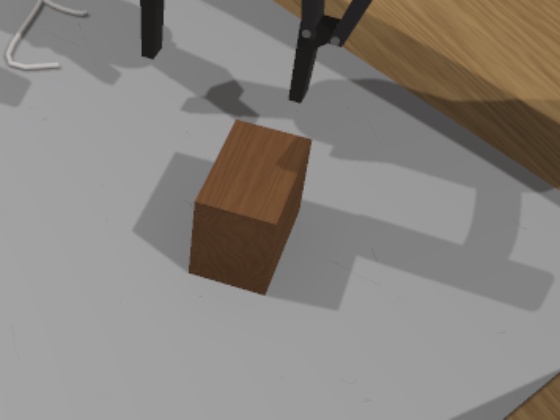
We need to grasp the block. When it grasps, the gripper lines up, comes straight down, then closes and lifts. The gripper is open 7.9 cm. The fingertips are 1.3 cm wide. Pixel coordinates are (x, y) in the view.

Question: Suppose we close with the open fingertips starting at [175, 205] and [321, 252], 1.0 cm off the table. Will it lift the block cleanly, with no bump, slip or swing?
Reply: Yes
